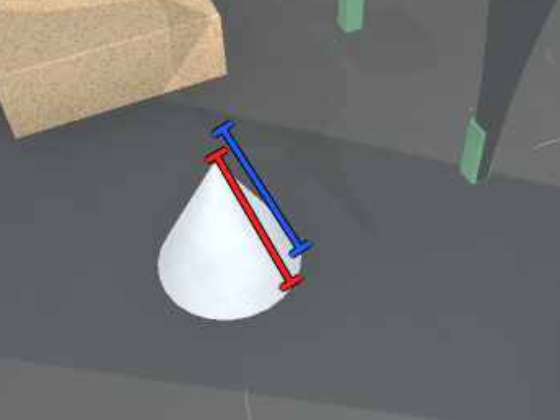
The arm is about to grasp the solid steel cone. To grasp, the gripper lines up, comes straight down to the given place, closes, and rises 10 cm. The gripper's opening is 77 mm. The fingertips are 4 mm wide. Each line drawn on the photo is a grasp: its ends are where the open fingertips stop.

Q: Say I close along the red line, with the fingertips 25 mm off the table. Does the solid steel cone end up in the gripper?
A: No.
